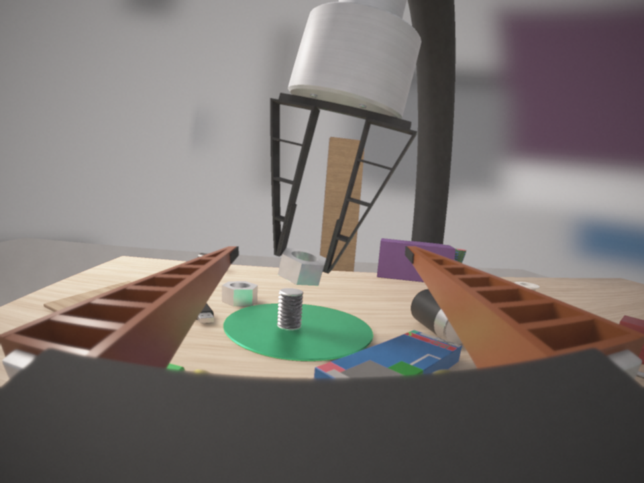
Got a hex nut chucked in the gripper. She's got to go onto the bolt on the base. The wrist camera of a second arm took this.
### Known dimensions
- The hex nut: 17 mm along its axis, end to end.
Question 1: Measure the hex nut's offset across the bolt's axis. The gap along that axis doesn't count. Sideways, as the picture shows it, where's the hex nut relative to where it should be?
Too far right
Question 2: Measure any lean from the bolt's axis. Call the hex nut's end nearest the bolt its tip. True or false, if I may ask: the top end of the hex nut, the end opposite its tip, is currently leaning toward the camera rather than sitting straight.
True
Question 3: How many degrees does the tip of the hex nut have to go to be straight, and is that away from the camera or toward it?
9°, toward the camera
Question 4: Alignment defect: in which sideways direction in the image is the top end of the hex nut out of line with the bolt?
Right
